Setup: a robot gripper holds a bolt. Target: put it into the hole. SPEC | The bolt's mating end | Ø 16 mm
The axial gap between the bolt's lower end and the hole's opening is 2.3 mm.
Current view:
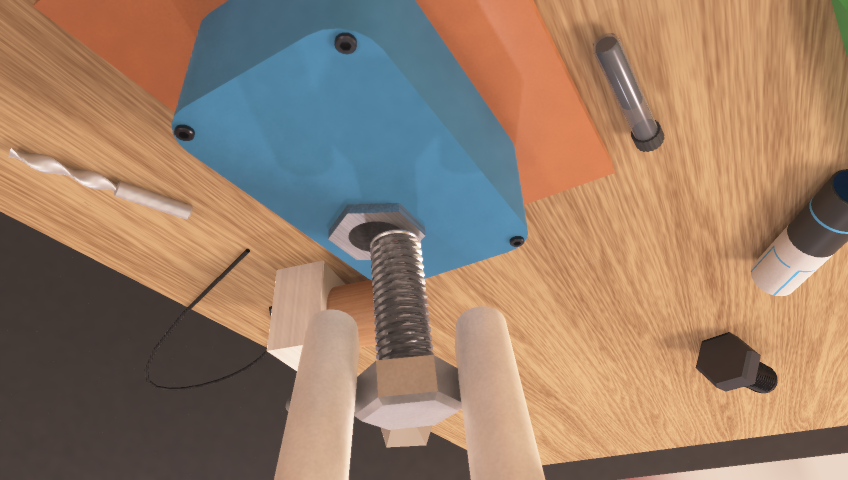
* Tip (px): [395, 242]
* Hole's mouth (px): [376, 237]
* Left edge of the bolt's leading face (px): [371, 244]
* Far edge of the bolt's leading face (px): [394, 255]
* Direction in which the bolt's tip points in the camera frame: [-0.10, -0.83, 0.55]
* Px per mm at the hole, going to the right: 3.2
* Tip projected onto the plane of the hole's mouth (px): [395, 236]
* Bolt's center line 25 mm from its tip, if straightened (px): [395, 317]

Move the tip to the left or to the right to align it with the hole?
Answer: Left

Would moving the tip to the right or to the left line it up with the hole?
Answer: Left

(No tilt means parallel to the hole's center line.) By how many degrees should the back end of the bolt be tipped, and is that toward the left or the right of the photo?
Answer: 4°, toward the left.

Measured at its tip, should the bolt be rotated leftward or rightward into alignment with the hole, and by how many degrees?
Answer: Rightward, 4°
